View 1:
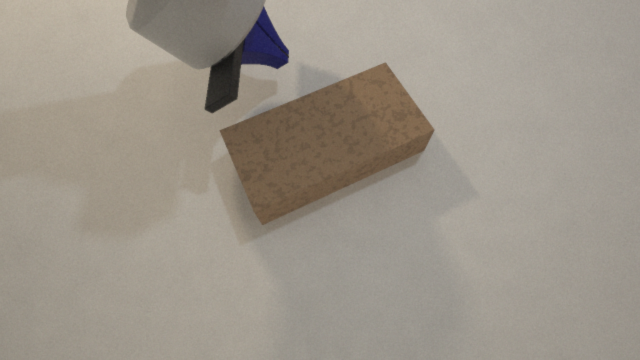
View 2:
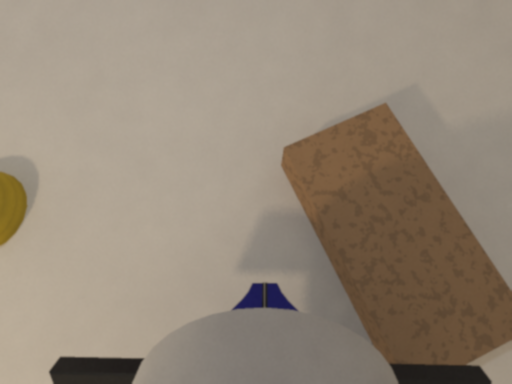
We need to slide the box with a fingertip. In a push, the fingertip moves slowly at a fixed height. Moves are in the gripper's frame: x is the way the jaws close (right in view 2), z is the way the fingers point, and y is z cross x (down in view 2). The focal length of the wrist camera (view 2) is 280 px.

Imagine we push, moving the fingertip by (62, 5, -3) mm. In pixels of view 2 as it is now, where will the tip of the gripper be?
(398, 306)

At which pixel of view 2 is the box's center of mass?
(385, 232)

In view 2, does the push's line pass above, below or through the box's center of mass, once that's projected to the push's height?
Below it

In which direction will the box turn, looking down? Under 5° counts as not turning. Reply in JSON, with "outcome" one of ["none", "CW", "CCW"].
{"outcome": "CCW"}
